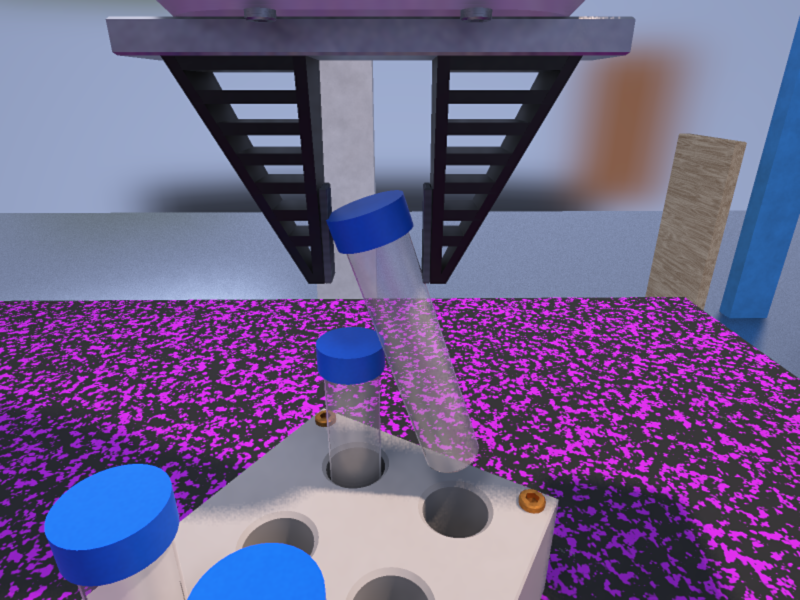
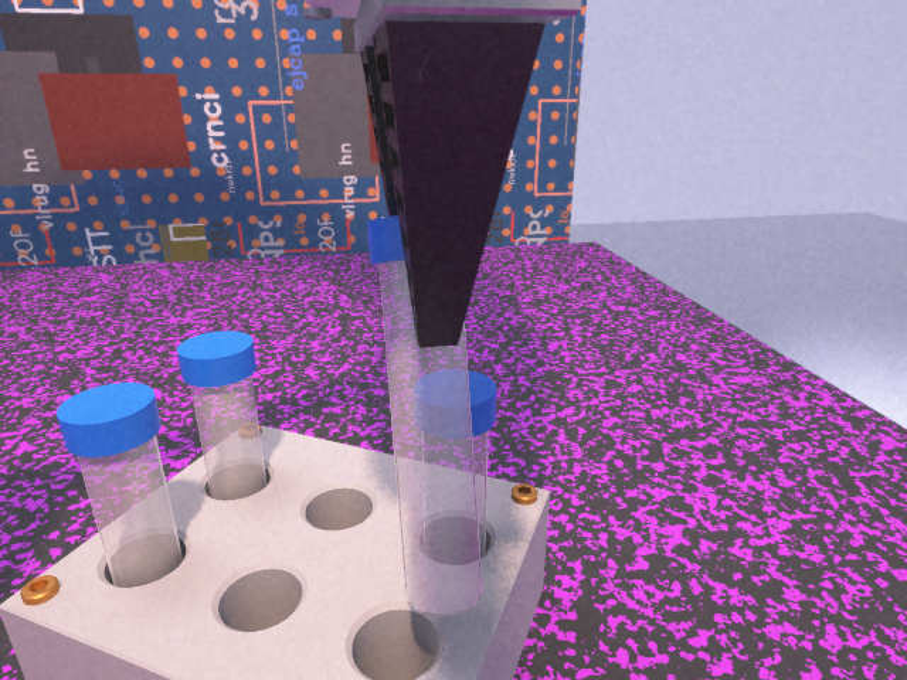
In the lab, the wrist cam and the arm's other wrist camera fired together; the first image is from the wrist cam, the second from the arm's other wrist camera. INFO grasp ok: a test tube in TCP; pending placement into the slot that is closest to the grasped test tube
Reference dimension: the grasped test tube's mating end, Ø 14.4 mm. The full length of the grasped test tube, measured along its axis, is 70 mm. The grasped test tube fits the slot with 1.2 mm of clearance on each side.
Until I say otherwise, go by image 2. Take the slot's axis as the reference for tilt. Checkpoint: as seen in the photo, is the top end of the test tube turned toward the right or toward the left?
left
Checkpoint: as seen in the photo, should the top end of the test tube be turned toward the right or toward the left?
right
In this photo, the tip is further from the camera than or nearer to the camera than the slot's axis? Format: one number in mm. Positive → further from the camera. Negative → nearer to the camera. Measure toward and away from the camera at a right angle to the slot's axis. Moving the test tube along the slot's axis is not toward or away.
1.0
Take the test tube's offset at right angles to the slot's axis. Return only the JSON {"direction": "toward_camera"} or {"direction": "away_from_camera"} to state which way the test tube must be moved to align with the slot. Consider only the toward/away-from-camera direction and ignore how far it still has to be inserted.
{"direction": "toward_camera"}
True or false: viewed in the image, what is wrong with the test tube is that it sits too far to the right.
True
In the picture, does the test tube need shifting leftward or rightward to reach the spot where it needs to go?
It needs shifting leftward.
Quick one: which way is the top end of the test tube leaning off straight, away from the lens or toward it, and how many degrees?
Away from the lens, 18°
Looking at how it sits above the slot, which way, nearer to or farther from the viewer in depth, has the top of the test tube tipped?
Away from the viewer
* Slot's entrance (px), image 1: (455, 507)
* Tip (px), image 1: (452, 454)
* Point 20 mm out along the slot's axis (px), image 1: (459, 443)
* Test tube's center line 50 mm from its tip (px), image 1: (393, 288)
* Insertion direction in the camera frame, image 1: [0.00, 0.92, 0.39]
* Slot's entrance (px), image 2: (396, 640)
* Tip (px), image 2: (444, 597)
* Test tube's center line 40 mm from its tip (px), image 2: (429, 386)
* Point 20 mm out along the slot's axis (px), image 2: (391, 557)
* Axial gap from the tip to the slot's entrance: 8.9 mm
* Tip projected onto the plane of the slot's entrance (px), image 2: (444, 632)
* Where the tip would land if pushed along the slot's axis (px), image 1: (451, 480)
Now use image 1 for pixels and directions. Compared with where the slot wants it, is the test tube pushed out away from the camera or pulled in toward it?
Pushed out
